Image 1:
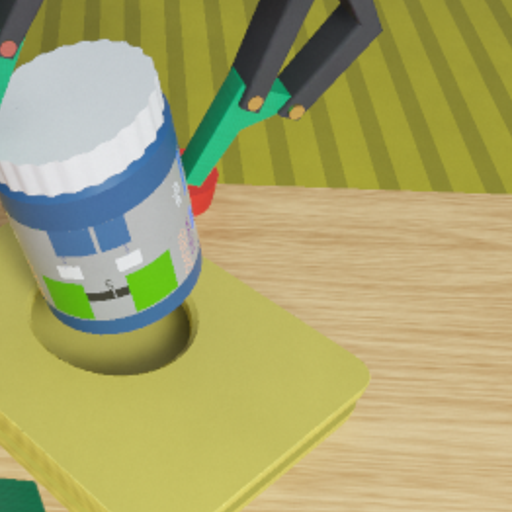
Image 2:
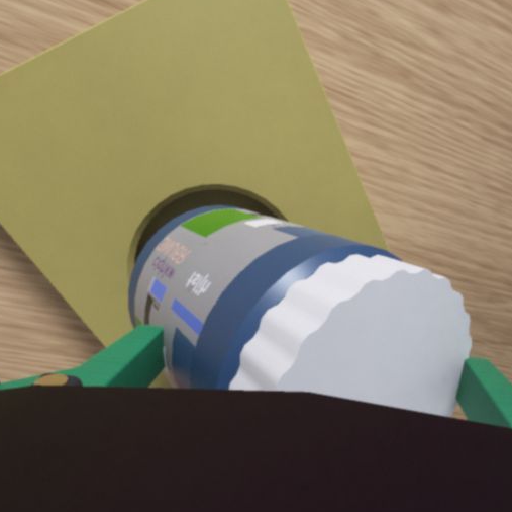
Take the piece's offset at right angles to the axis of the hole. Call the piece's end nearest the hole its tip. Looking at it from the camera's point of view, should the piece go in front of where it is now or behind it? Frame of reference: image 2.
front

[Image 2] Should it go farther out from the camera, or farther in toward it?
Farther in toward the camera, 1.5 mm.

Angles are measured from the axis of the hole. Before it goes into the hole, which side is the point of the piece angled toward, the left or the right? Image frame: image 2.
It's angled toward the left.

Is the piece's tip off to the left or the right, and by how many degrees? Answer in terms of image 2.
The left, 21°

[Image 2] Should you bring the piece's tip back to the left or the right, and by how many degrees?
The right, 21°

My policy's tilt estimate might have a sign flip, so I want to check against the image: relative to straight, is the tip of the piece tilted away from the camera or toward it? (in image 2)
The tip is tilted toward the camera.

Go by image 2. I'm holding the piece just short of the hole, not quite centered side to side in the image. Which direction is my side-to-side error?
Leftward.

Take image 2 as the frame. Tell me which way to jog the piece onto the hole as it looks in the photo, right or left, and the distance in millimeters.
Right, 2.2 millimeters

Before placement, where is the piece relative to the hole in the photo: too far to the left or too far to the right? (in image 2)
It's too far to the left.
